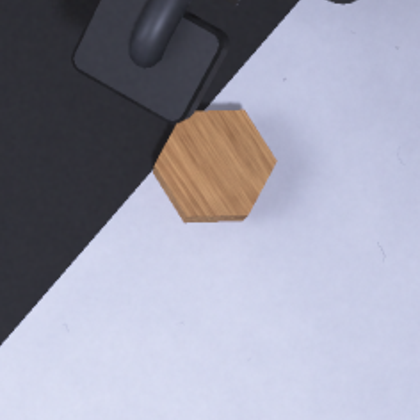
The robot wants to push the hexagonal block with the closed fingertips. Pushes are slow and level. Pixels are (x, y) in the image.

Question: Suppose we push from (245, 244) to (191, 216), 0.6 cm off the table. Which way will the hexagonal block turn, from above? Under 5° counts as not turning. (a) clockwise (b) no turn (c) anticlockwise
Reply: a
